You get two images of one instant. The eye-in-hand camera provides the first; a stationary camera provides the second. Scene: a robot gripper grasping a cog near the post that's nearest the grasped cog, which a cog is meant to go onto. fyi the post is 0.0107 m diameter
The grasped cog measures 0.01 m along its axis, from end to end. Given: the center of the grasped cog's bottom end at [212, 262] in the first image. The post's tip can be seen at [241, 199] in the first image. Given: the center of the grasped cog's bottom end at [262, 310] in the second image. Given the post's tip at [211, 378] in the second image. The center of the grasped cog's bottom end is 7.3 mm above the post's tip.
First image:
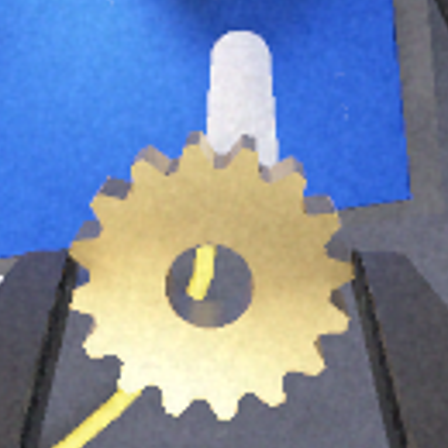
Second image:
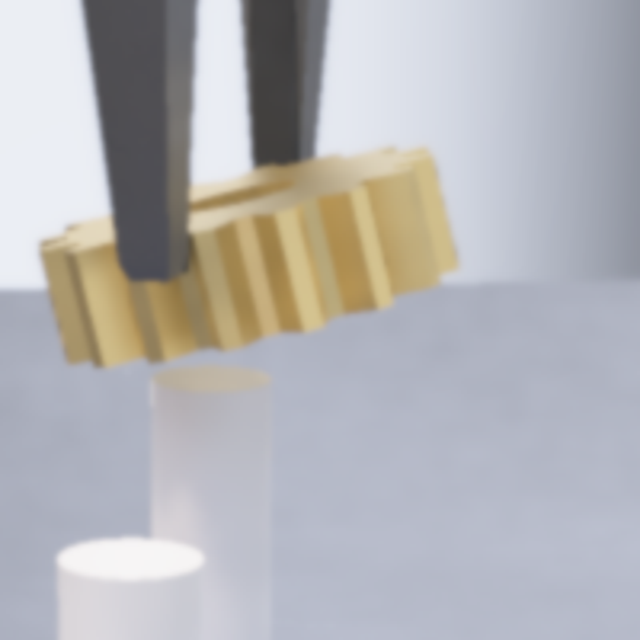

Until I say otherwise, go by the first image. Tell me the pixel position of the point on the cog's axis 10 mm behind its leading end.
[209, 286]
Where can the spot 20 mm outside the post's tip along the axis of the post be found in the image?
[242, 277]
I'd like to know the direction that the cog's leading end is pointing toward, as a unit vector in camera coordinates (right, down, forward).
[0.04, -0.26, 0.97]
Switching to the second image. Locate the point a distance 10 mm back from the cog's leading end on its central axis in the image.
[235, 199]
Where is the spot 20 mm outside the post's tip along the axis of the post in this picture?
[212, 155]
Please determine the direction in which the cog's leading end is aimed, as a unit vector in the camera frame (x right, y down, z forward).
[0.22, 0.94, 0.24]
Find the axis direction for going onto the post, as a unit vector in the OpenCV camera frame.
[-0.02, 0.96, 0.29]
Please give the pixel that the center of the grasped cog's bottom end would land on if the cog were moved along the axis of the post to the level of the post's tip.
[262, 392]
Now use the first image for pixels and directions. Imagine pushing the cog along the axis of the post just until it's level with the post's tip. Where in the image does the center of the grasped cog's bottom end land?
[213, 235]
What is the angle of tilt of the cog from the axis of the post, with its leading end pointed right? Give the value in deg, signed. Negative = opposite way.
1
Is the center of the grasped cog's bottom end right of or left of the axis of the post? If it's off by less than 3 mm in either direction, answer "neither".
left
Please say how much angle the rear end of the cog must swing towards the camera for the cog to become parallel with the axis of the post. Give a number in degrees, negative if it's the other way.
-14
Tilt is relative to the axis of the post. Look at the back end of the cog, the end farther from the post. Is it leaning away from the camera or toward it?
Toward it
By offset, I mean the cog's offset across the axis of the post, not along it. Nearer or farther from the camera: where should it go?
nearer
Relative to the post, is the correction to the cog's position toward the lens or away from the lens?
Toward the lens
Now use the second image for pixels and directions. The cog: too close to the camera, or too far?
Too close
